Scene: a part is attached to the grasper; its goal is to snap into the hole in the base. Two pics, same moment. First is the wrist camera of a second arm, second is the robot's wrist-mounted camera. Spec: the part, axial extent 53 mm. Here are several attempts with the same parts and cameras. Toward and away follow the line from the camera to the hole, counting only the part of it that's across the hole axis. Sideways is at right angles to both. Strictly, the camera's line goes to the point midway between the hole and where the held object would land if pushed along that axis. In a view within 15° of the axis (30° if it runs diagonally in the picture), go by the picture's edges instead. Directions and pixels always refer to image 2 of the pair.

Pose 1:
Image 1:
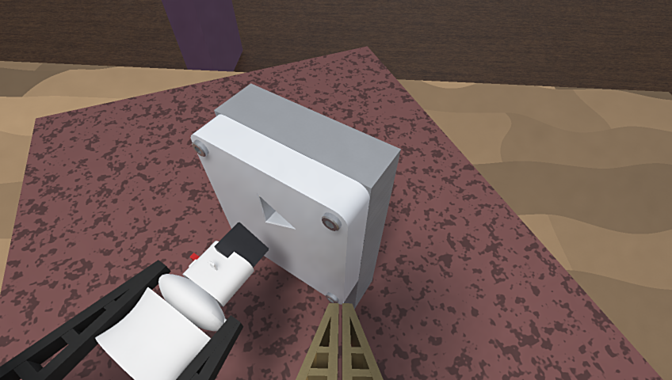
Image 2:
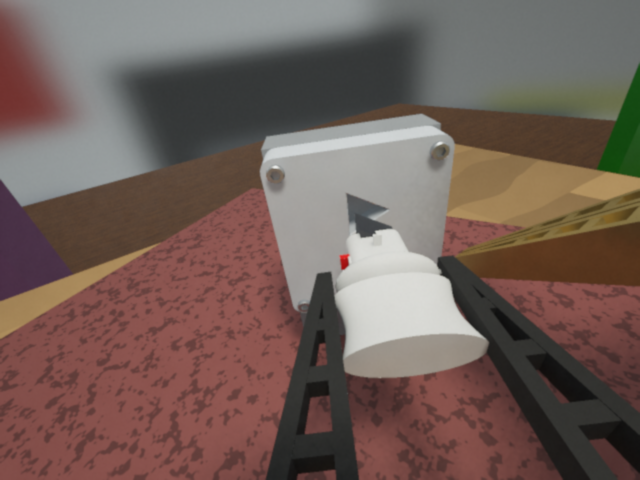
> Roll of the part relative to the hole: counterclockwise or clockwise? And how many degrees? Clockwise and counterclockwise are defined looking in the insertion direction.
0°

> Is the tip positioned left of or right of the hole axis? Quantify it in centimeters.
0.00 cm

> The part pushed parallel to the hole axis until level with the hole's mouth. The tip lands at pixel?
(361, 213)

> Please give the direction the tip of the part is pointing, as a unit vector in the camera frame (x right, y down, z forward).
[-0.05, -0.54, 0.84]

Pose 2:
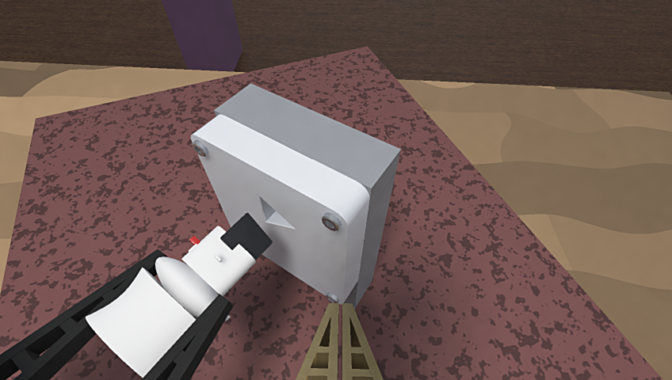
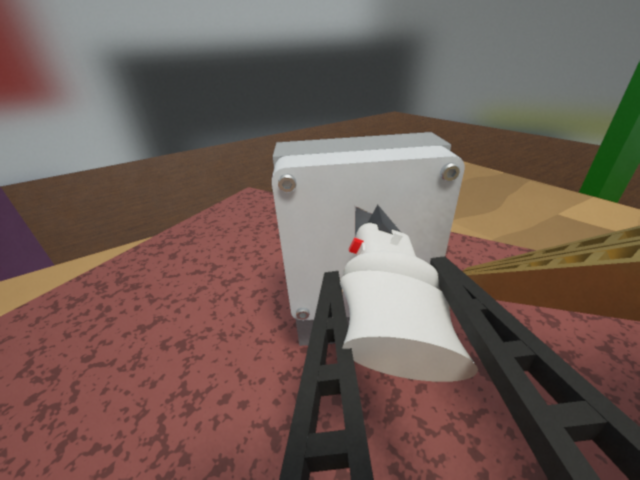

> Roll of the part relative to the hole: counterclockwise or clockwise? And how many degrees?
Clockwise, 22°

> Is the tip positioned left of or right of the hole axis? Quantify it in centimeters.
Right, 0.41 cm

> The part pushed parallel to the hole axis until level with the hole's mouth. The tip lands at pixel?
(373, 211)

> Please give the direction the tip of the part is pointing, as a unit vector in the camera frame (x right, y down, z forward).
[0.03, -0.60, 0.80]

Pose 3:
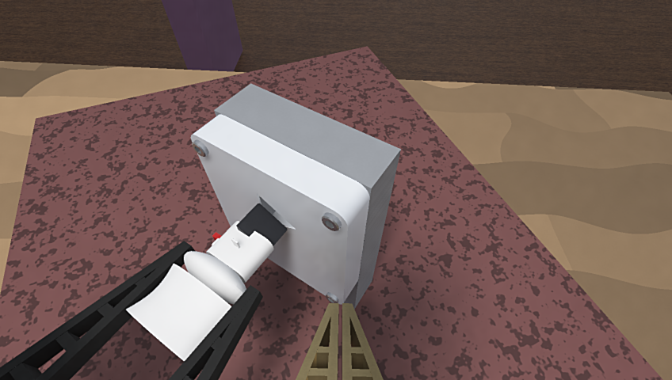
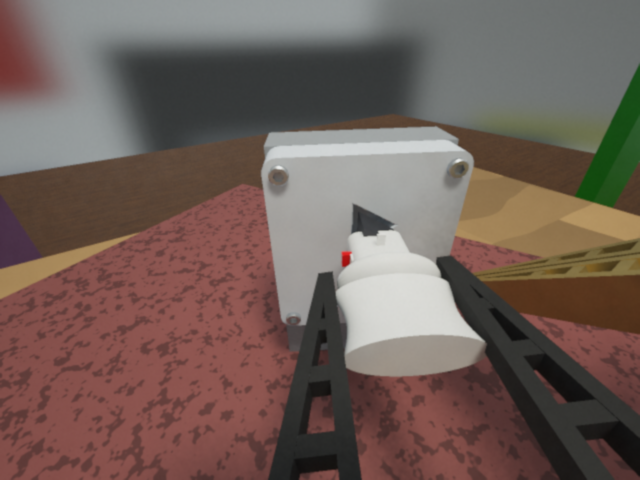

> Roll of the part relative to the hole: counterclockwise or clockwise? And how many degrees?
0°

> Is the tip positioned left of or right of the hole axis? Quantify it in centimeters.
Right, 0.04 cm

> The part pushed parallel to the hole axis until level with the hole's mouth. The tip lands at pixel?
(367, 226)

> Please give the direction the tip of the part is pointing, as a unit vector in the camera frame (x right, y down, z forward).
[-0.05, -0.54, 0.84]
